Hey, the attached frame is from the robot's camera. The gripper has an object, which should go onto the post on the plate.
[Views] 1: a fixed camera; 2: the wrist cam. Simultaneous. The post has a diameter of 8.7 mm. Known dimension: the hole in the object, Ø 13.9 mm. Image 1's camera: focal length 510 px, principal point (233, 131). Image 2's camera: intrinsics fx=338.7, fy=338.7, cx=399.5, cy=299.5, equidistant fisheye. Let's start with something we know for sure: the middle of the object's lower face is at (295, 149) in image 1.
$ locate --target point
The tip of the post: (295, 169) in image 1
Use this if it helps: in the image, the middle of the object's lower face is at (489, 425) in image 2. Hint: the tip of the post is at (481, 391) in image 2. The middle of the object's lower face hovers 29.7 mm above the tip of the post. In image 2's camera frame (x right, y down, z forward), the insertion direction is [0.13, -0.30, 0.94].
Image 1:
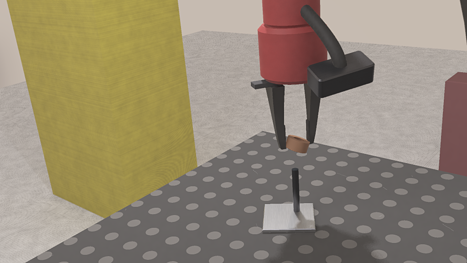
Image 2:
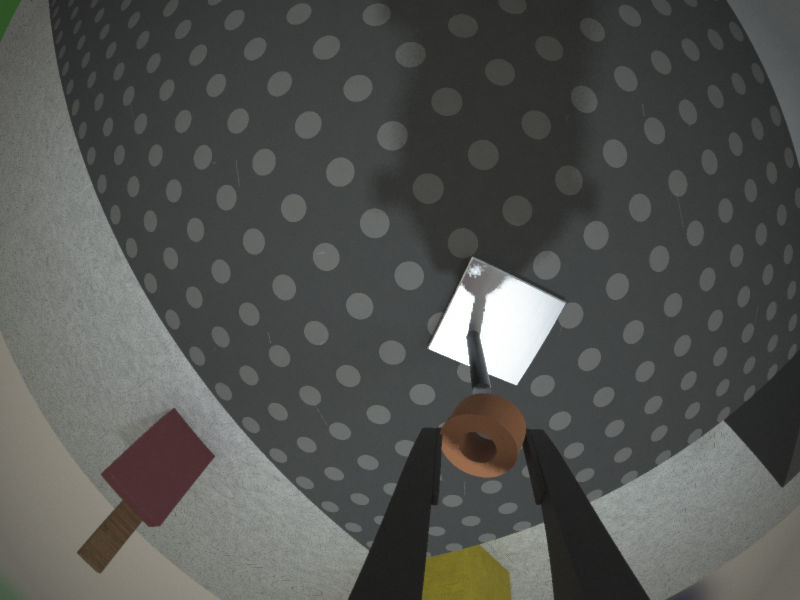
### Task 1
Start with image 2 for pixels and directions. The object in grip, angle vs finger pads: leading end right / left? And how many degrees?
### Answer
right, 23°

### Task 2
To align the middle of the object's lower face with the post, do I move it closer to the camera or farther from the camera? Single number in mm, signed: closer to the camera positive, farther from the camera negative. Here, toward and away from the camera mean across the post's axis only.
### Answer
-4

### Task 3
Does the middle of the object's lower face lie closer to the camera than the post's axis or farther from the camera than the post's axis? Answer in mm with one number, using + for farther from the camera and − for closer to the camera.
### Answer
-4

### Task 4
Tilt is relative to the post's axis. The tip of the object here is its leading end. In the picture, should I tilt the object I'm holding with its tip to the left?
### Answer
Yes

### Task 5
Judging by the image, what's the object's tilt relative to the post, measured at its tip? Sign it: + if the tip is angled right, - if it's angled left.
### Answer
22°

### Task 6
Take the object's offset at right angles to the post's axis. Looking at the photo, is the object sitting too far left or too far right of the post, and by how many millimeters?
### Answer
Too far right, 1 mm

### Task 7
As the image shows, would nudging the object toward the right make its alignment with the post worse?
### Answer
Yes
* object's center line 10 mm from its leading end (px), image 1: (298, 141)
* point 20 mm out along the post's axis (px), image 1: (294, 155)
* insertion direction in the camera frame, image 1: [0.08, 0.93, 0.37]
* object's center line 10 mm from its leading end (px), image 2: (480, 441)
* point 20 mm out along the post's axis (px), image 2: (485, 418)
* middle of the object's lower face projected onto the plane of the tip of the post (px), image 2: (482, 383)
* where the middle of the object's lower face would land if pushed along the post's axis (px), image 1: (296, 170)

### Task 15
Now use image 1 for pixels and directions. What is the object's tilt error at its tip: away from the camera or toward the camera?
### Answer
The tip is off by 10° toward the camera.
